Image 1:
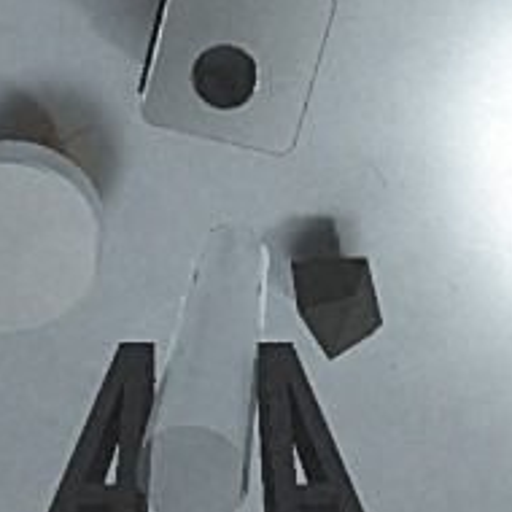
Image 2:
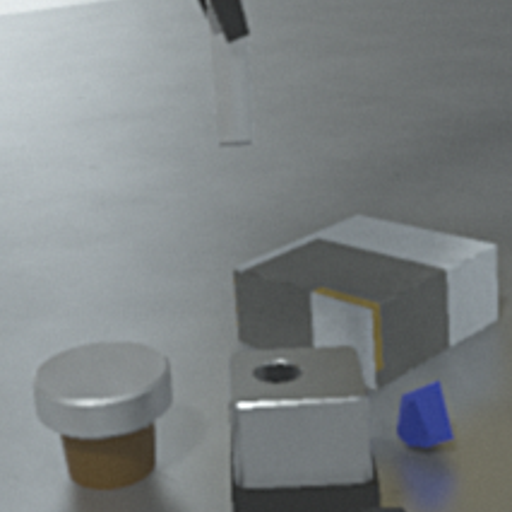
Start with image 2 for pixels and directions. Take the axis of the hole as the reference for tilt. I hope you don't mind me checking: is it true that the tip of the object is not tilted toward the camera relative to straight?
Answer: No
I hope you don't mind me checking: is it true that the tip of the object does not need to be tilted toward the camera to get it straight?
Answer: Yes
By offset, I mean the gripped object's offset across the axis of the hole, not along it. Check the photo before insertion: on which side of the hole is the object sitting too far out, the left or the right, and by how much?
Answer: The left, 5.7 mm
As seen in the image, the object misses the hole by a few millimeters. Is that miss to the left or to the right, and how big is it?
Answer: To the left, 5.7 mm
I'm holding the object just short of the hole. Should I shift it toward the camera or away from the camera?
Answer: I should shift it away from the camera.
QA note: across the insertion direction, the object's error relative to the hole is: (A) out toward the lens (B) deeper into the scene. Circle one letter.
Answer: A
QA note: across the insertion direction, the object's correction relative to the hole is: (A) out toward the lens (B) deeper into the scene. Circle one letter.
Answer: B
